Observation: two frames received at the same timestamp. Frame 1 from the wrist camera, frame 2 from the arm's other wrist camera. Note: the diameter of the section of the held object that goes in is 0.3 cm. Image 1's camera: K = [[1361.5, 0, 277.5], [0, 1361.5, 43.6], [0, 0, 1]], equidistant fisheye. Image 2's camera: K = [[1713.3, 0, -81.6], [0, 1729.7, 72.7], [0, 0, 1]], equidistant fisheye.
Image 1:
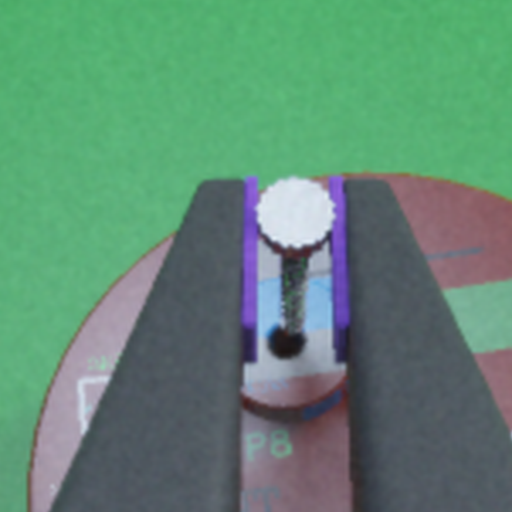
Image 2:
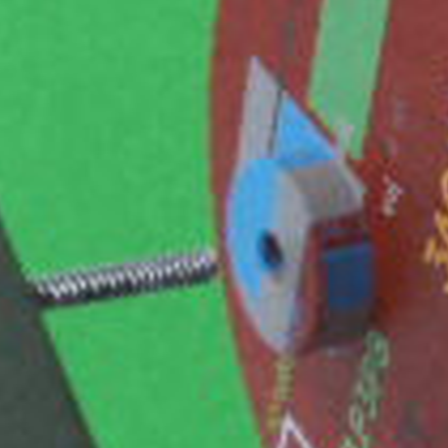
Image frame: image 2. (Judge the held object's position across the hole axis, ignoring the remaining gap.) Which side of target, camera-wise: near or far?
Near.

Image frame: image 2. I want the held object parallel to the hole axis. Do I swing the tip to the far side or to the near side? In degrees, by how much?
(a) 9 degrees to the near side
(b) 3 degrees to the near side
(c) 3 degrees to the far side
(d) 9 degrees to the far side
b

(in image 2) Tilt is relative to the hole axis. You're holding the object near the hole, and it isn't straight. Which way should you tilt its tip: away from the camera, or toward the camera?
toward

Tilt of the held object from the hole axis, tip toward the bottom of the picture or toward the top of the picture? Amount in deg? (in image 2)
2 degrees down
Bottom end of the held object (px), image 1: (292, 322)
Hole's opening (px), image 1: (285, 341)
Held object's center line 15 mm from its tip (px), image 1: (294, 267)
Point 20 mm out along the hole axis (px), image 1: (274, 268)
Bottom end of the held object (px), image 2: (209, 265)
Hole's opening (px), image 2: (270, 258)
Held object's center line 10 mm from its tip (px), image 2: (97, 285)
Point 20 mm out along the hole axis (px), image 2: (44, 307)
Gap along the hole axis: 5.9 mm
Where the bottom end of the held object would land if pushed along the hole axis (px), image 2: (273, 251)
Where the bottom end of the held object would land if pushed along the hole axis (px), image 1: (295, 342)

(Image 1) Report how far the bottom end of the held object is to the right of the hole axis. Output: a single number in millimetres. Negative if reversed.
1.1

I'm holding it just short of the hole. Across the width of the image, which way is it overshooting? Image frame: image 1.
To the right.
